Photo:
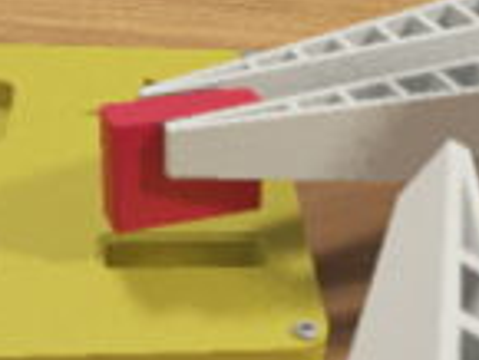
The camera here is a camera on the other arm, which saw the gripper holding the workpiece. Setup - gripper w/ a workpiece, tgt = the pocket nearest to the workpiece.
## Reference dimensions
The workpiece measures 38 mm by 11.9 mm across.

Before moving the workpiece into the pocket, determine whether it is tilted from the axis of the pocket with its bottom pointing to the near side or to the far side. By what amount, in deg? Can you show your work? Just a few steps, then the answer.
If it were straight, the workpiece would be seen about 58° from end-on
It's seen about 59° from end-on
Its top leans 59 - 58 = 1° to the far side, so its bottom points to the near side
=> near side, 1°
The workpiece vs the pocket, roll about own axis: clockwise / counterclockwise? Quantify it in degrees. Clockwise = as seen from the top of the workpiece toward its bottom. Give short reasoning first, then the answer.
Across its bottom, its midline runs from (109, 223) to (253, 199)
Matched to the pocket, that would run from (106, 211) to (258, 210)
So it's rolled about 18° counterclockwise
=> counterclockwise, 18°
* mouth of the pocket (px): (183, 249)
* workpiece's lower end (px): (183, 211)
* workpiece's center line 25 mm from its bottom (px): (184, 119)
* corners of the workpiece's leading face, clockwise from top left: (102, 212), (245, 189), (261, 210), (116, 235)
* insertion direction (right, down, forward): [-0.10, 0.82, 0.56]
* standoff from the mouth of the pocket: 12.1 mm
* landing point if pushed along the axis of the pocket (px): (183, 251)
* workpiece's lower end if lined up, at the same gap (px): (183, 208)
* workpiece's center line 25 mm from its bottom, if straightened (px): (184, 120)
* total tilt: 1°
